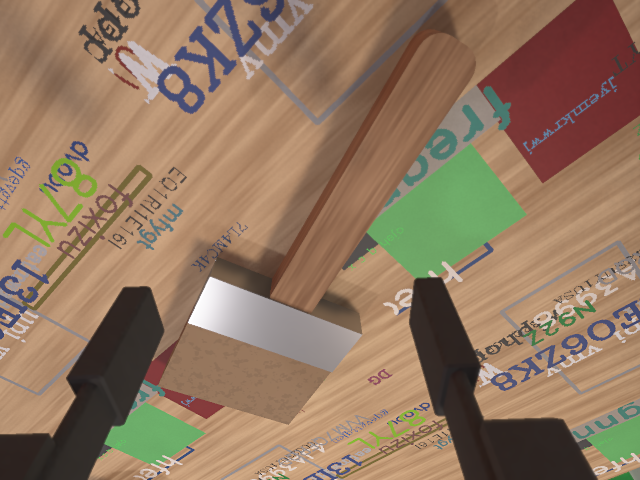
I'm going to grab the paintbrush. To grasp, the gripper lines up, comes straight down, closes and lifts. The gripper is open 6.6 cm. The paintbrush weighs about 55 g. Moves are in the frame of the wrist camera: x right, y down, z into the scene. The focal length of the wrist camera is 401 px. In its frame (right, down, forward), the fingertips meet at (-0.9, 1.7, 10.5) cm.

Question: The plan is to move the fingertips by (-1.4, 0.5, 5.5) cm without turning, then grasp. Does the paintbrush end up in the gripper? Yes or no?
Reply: Yes
